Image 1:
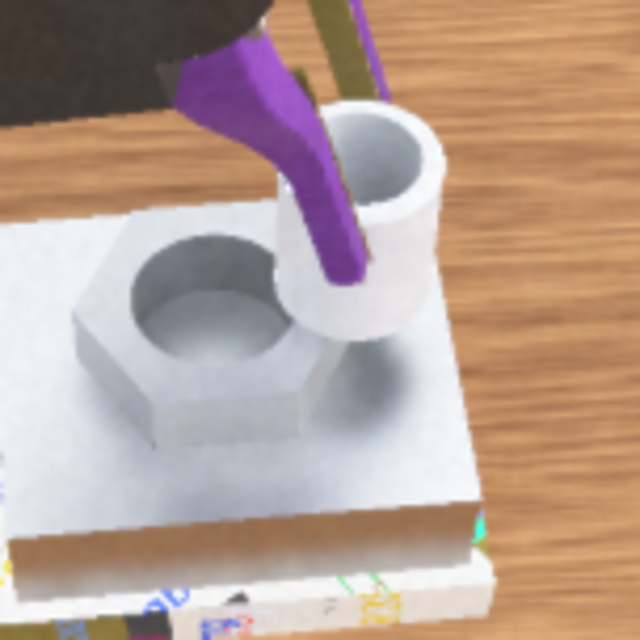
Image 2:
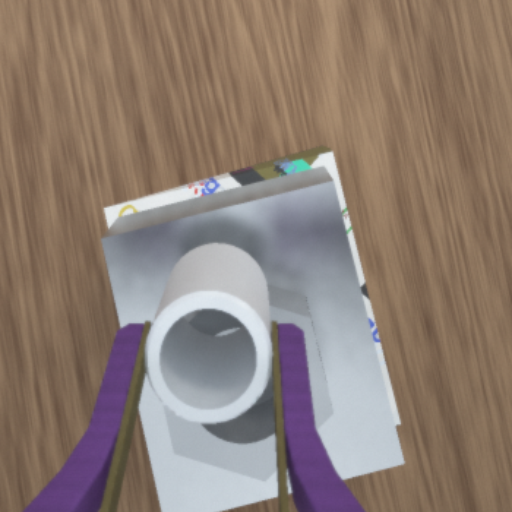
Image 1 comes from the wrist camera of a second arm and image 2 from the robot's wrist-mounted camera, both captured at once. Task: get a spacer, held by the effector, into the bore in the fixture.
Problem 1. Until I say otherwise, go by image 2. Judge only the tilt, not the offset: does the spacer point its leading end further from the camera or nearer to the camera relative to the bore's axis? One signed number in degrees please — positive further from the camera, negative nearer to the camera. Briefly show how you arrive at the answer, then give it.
If it were straight, the spacer would be seen about 23° from end-on
It's seen about 23° from end-on
Its rear end leans 23 - 23 = 0°
Final answer: 0

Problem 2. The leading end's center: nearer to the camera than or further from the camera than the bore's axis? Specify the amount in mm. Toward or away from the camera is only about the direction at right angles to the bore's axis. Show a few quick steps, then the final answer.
Image 2: leading end at (216, 295), bore at (242, 385)
Image 1: leading end at (352, 279), bore at (214, 298)
Let g be the gap along the axis, d the offset away from image 2's camera, and s the offset to the right in image 2
s ≈ -5.9 mm
In image 2 it looks -14.0 mm out along the axis: 0.5 g + 0.86 d + 0.04 s = -14.0
In image 1 it looks 17.2 mm across the axis (right is positive): -0.98 d - 0.21 s = 17.2
Solving: g = 0.5 mm, d = -16.3 mm
Final answer: 16.3 mm nearer
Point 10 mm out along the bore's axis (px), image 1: (213, 245)
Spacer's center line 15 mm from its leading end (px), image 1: (358, 197)
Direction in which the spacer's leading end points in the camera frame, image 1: [0.00, 0.53, 0.85]
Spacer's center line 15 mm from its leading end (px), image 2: (211, 336)
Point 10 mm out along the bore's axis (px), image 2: (242, 420)
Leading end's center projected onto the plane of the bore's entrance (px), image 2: (217, 294)
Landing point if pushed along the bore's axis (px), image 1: (351, 283)
